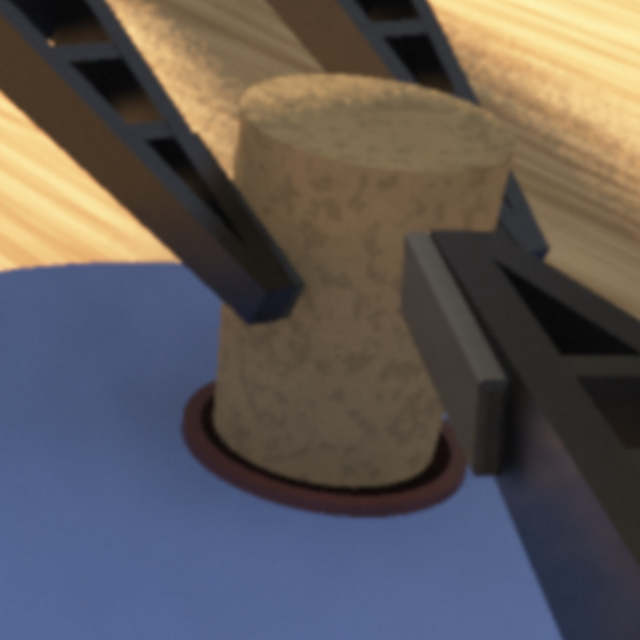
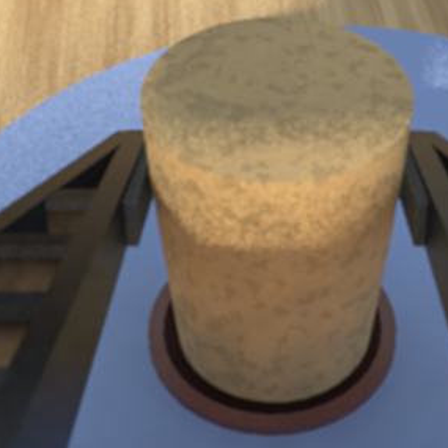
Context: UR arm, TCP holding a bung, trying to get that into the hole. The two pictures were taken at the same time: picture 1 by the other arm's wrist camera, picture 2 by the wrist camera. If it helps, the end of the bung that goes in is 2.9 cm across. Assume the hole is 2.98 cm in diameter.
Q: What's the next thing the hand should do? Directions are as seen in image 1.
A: It's lined up and straight, so slide it straight in.
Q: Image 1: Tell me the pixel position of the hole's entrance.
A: (325, 433)
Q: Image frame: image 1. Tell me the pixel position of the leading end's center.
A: (323, 432)
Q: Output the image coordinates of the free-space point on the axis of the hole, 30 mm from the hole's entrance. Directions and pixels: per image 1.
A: (366, 197)
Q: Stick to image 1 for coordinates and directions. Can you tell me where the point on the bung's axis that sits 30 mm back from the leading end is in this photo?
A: (364, 196)
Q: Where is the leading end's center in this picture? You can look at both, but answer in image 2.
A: (274, 322)
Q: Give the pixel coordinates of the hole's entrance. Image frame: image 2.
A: (272, 323)
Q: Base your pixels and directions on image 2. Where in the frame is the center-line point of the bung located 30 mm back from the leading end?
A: (276, 153)
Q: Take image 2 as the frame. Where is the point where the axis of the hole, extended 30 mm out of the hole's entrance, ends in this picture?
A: (273, 154)
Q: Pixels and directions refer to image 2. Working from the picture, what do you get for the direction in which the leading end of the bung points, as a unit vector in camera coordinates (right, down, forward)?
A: [-0.02, 0.77, 0.64]
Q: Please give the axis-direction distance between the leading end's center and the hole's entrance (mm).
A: 0.2 mm
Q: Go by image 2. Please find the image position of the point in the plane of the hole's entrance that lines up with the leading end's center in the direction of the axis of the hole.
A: (274, 323)
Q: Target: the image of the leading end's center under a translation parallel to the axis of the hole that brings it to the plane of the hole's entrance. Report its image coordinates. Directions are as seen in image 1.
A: (323, 433)
